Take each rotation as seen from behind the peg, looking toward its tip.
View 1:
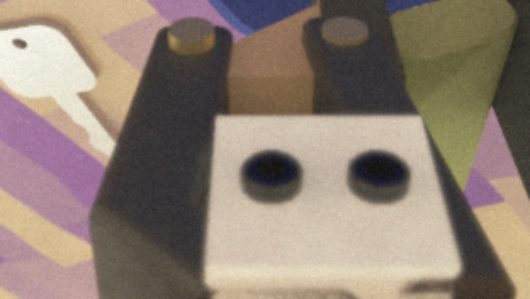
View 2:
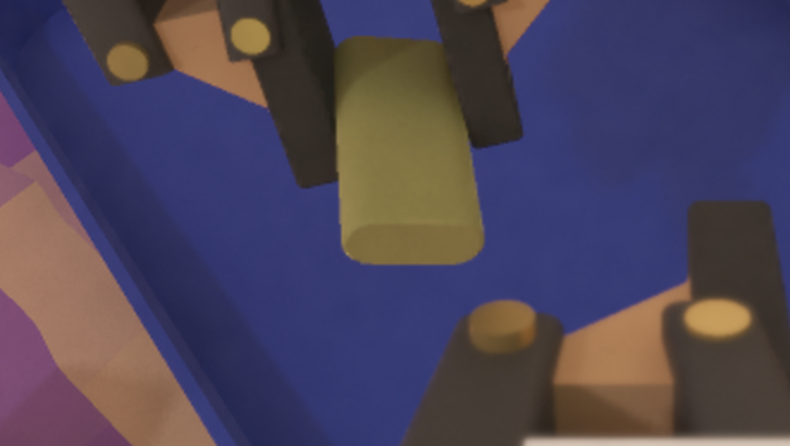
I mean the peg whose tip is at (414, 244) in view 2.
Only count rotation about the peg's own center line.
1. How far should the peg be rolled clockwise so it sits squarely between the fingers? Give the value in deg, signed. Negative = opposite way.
19.7
